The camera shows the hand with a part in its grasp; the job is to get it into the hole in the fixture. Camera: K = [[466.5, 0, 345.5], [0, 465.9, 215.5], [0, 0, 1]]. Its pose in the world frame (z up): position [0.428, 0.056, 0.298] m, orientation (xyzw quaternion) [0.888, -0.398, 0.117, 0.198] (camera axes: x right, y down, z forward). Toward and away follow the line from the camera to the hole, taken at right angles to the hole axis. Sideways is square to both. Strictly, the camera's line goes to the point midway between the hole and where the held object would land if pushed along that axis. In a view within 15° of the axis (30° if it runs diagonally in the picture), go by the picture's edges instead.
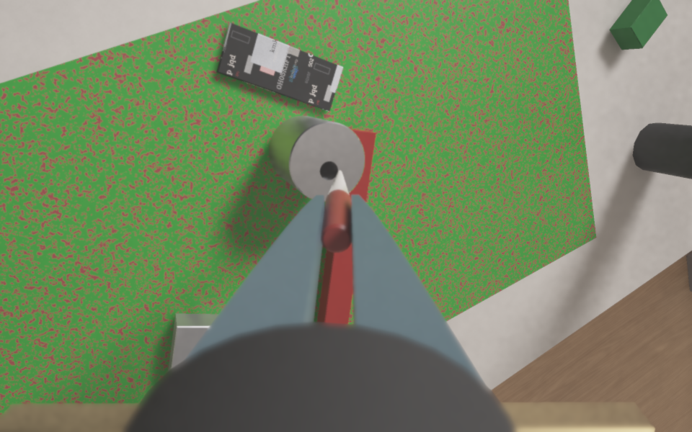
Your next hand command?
Swing the part's back end 14° toward the top of the picture and 17° further from the camera, pivoting on its leading end. Shift the part 2 mm toward the bottom of the picture and 1 mm further from the camera. Then push it straight in.
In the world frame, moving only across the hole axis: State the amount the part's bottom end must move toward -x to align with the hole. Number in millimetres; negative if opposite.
2
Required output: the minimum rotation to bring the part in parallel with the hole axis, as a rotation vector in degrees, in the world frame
[12, 18, 0]
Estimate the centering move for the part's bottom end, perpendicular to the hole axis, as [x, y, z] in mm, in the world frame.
[-1.6, -1.5, 0.0]
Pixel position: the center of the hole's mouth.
x=329, y=170
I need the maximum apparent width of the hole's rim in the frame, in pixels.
19
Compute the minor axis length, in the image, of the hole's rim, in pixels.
18
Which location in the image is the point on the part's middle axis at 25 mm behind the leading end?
x=339, y=185
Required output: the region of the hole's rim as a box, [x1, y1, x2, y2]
[319, 161, 338, 180]
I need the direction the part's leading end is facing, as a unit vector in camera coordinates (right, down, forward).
[0.00, -0.34, 0.94]
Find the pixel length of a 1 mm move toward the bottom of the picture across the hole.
1.8
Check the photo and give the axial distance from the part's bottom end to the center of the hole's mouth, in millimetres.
17
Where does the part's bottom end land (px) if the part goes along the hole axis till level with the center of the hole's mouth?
x=329, y=166
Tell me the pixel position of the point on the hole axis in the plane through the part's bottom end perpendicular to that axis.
x=339, y=176
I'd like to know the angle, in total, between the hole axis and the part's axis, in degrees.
22
